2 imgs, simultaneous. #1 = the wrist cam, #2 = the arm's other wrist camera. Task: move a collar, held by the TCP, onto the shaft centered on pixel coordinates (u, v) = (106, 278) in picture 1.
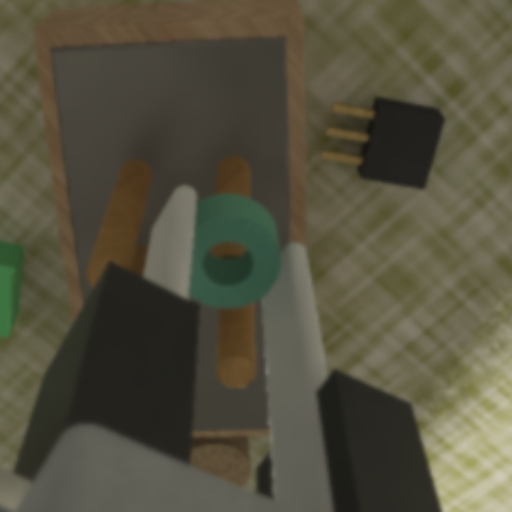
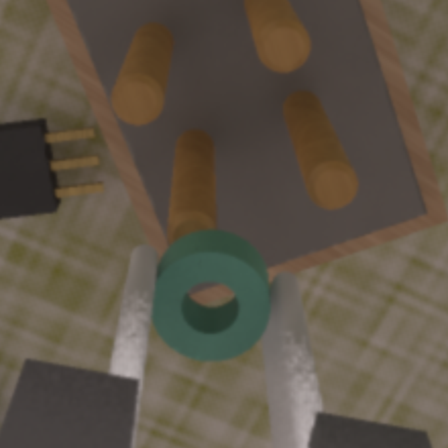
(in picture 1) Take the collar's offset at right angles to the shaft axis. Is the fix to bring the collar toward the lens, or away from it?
Away from the lens, 15.5 mm.
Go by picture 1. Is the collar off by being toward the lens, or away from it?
Toward the lens, 15.5 mm.
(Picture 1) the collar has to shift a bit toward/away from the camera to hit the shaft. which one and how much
away, 15.5 mm
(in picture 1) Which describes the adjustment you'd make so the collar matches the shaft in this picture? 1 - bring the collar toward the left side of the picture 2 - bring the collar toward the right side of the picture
1
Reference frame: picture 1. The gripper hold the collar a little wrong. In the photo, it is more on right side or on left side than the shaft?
Right side
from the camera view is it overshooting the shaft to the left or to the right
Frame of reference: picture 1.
to the right
